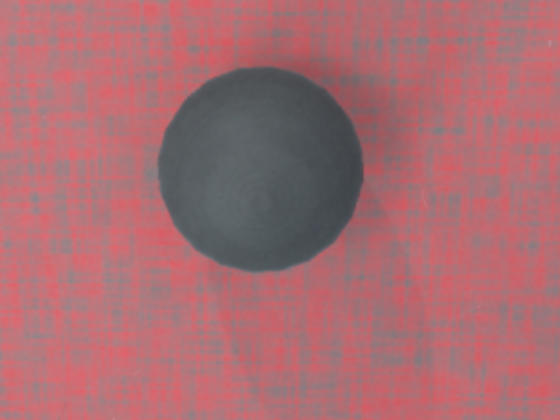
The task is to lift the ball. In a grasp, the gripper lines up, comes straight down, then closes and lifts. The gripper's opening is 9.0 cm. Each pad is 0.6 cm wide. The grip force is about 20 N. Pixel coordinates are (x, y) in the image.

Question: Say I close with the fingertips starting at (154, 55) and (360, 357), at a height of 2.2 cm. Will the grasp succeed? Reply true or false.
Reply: true
